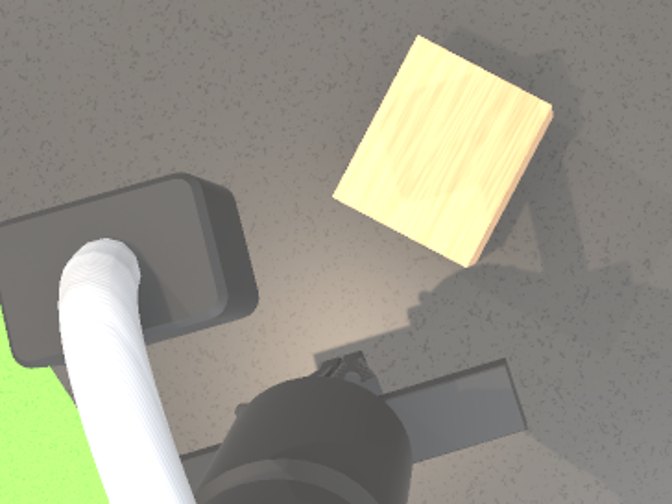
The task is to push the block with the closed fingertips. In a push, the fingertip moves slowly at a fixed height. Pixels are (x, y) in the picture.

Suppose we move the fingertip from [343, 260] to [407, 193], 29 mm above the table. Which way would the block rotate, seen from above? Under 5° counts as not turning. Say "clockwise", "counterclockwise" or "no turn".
no turn
